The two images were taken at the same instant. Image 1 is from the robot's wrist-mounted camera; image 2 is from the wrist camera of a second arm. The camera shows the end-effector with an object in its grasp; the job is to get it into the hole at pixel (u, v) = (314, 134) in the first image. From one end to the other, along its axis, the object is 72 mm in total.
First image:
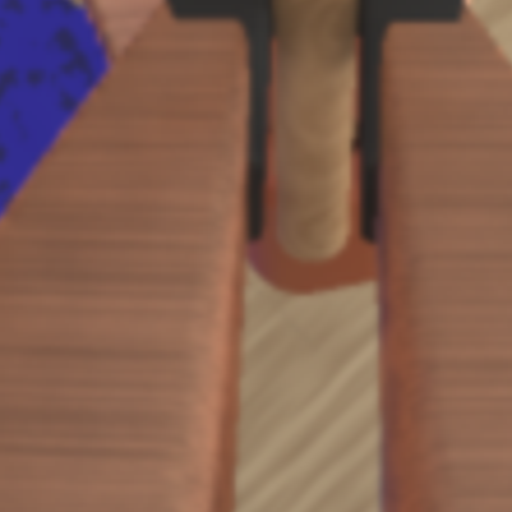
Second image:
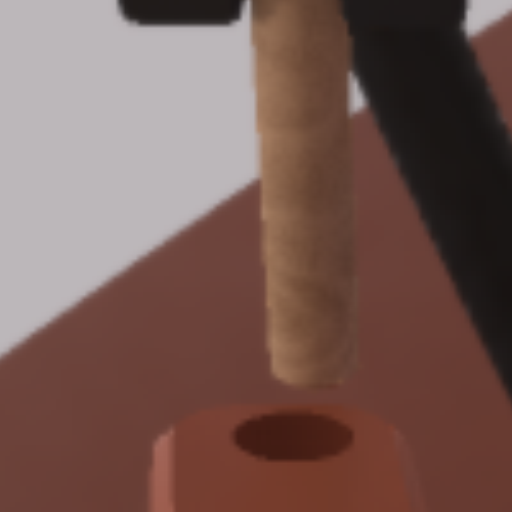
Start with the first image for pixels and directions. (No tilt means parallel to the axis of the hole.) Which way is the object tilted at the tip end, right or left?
Left

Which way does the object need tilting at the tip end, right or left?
Right

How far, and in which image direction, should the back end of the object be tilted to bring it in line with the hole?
2.1° to the left

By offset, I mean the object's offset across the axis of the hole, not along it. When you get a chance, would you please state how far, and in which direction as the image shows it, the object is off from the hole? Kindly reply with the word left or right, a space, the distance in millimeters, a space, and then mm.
left 0.9 mm

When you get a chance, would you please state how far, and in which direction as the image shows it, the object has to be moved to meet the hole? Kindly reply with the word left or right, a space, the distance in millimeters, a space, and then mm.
right 0.9 mm

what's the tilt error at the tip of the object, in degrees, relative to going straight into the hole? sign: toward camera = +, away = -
+9.4°

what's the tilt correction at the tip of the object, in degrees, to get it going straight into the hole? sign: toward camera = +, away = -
-9.4°

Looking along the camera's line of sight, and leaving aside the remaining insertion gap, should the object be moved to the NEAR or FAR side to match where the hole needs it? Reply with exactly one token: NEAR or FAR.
FAR

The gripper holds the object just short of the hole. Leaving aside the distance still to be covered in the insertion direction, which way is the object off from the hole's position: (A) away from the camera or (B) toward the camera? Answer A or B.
B
